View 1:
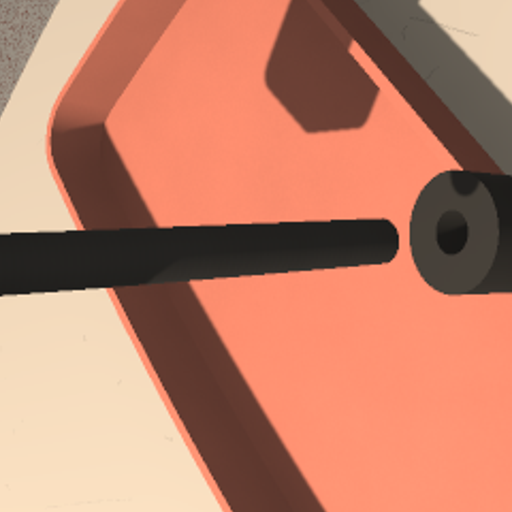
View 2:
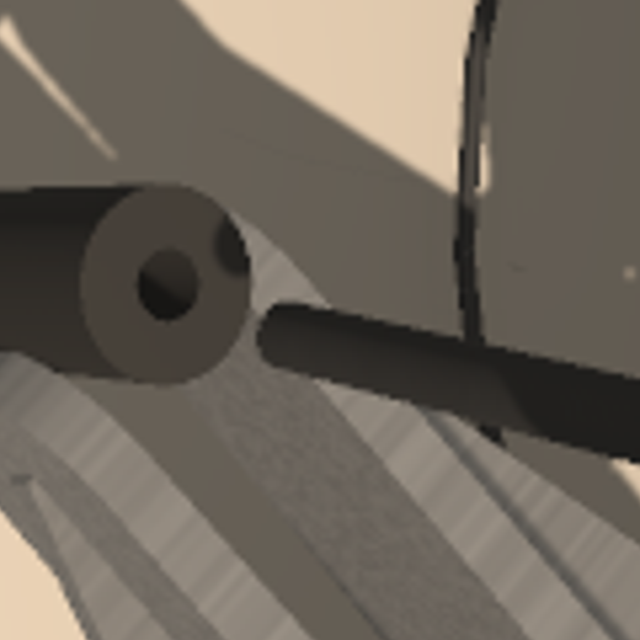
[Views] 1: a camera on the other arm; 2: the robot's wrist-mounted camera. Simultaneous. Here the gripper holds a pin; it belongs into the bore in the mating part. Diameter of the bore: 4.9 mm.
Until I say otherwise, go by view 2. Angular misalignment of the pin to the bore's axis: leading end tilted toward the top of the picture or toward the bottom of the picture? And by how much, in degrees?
5° up
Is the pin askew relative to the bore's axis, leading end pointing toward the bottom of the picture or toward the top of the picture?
Up
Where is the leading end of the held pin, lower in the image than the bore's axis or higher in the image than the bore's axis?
Lower
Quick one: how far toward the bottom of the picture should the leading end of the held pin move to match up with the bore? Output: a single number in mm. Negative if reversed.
-2.8
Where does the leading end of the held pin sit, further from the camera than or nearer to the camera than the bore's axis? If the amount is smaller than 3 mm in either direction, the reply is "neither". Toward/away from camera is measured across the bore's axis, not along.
neither
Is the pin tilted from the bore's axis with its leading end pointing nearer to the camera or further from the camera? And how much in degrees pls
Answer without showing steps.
0°
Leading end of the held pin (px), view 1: (383, 240)
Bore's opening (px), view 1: (451, 232)
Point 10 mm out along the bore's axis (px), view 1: (381, 230)
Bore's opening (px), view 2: (168, 284)
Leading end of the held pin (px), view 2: (285, 334)
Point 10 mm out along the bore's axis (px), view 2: (251, 288)
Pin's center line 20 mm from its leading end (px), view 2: (488, 384)
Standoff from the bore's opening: 12.2 mm
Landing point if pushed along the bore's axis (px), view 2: (182, 327)
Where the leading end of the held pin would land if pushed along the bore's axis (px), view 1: (470, 242)
